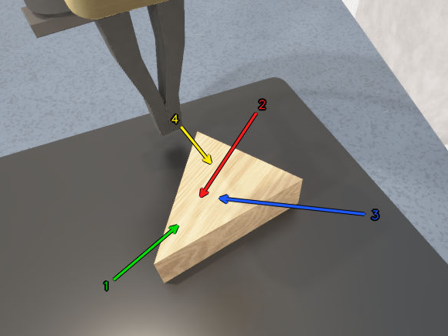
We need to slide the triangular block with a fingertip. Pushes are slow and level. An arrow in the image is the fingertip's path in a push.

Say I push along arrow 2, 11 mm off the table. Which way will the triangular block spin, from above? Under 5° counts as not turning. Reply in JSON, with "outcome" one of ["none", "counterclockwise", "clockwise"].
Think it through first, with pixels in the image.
The push goes from [255, 113] to [201, 195].
In the image, it goes mostly down.
The center of mass is at [221, 197].
The push's line passes left of the center of mass.
Pushing down, left of the center of mass, turns it counterclockwise.
Answer: {"outcome": "counterclockwise"}
